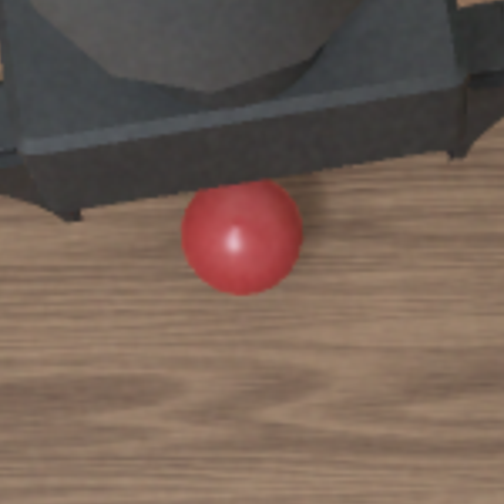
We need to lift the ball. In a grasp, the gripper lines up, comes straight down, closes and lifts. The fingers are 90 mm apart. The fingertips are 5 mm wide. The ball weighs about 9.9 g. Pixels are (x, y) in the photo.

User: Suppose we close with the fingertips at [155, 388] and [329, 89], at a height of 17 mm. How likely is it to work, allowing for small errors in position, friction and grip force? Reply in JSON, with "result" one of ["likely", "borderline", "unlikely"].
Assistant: {"result": "likely"}
